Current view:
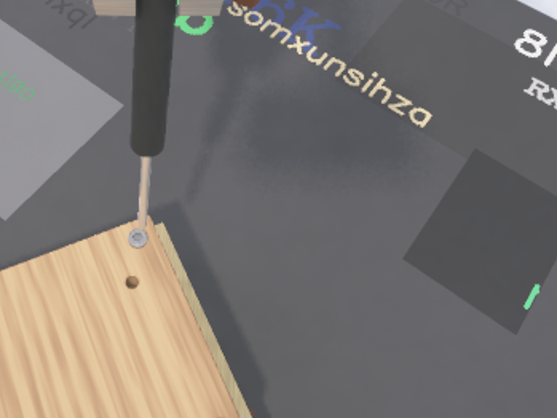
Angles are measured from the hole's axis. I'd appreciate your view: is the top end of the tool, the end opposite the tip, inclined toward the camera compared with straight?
No
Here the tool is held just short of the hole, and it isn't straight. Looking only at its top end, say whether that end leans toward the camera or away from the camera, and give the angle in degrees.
Away from the camera, 4°
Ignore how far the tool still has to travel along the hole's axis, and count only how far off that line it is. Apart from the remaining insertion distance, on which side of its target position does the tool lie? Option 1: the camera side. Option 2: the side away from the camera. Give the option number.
2
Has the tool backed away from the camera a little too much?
Yes
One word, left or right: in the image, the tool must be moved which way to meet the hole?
left
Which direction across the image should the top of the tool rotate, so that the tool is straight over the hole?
Left
